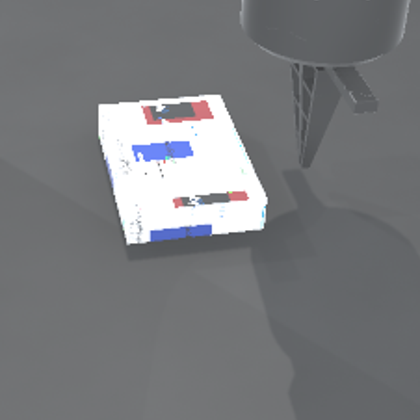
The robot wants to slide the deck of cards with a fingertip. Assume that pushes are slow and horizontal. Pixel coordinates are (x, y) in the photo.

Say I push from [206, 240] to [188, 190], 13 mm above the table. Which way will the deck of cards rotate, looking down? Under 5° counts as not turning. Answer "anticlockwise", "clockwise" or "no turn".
no turn
